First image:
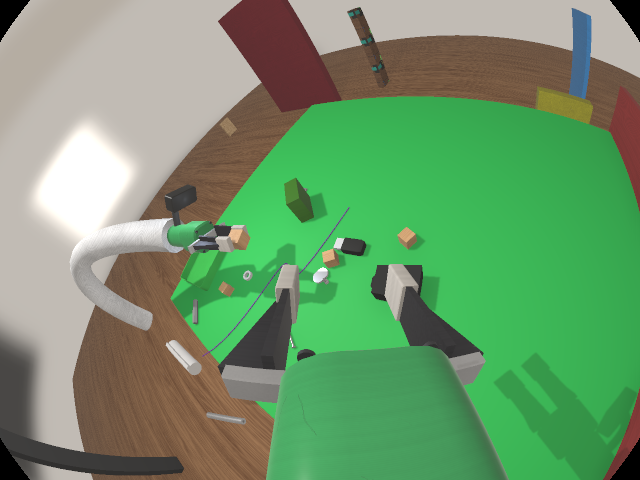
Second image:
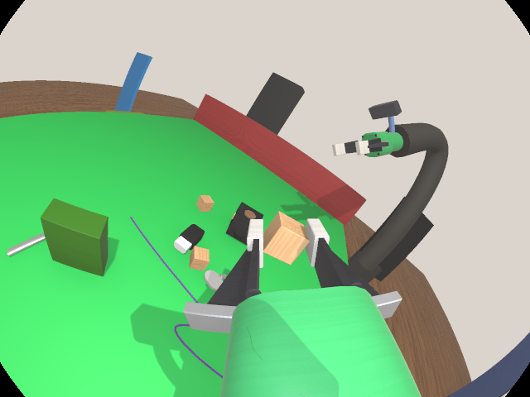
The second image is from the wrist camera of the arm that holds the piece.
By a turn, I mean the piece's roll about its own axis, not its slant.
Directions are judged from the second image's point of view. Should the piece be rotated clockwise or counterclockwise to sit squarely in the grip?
counterclockwise
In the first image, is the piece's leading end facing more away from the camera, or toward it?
toward
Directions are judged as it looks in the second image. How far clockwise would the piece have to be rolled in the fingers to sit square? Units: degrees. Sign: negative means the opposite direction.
-31
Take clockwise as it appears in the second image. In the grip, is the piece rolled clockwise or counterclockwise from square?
clockwise
